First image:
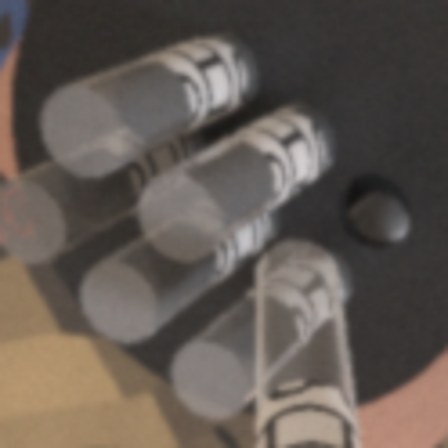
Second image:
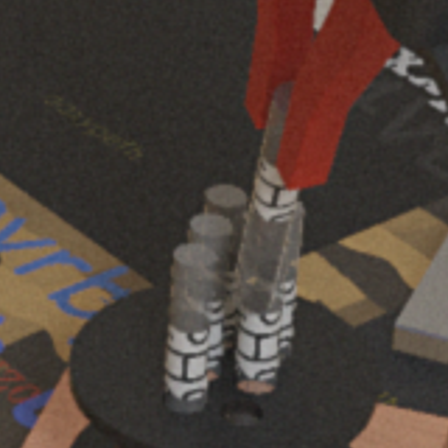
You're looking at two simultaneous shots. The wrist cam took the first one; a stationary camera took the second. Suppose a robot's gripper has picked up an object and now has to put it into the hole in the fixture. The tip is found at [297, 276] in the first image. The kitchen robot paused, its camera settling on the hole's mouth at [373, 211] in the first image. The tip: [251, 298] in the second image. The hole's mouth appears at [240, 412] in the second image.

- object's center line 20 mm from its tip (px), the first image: [301, 348]
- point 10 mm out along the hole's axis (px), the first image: [352, 230]
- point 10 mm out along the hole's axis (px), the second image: [243, 377]
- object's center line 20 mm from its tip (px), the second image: [262, 248]
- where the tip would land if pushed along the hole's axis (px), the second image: [241, 411]
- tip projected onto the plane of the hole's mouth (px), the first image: [372, 209]

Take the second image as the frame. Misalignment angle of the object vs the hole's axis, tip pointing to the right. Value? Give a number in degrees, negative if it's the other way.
-5

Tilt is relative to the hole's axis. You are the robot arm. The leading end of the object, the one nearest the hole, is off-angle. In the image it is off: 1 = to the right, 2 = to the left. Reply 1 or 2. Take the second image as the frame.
2

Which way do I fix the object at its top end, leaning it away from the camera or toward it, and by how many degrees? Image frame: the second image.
Away from the camera, 21°

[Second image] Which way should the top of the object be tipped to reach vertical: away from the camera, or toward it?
away
